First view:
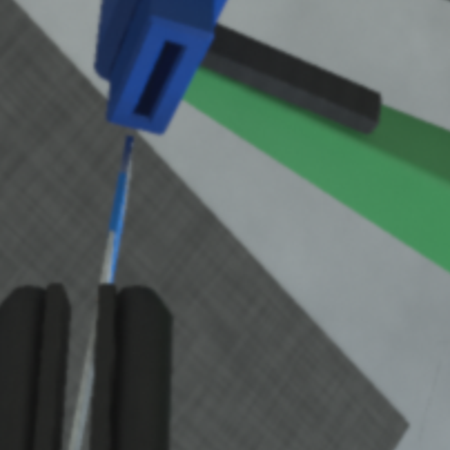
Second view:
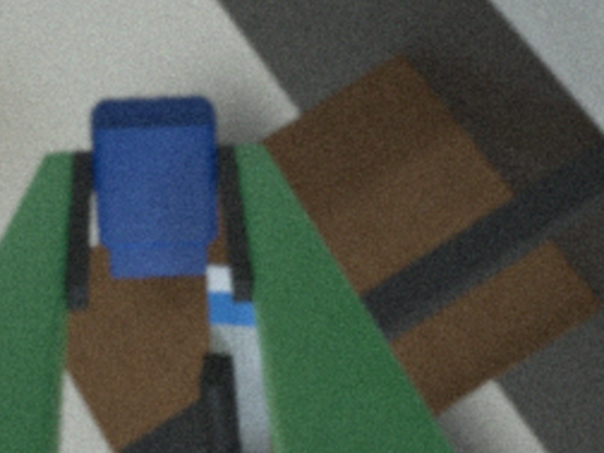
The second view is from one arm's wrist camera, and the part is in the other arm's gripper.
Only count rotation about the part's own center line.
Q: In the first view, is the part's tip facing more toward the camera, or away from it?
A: Away

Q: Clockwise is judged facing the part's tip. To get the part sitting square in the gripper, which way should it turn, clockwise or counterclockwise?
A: Clockwise
